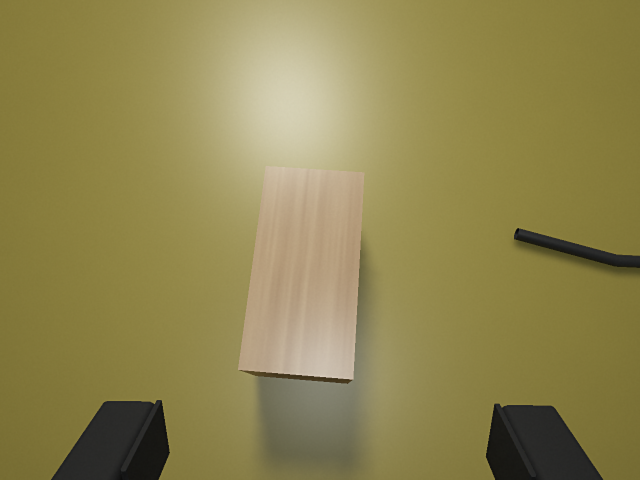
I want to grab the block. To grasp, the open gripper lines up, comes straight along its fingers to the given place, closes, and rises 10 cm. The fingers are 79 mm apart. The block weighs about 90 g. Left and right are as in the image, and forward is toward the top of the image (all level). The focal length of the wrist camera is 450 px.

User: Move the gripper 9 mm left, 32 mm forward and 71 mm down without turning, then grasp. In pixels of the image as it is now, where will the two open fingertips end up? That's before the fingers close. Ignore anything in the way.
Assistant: [211, 333] and [400, 335]

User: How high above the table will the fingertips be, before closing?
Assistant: 21 mm

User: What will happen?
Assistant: It's held firmly, and lifts cleanly.

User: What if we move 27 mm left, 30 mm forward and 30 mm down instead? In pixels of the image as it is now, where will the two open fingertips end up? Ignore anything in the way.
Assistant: [127, 322] and [364, 324]

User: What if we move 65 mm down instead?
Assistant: [223, 417] and [431, 419]

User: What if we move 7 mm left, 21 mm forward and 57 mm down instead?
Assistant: [204, 358] and [412, 360]

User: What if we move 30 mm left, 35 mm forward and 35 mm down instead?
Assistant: [126, 312] and [354, 313]
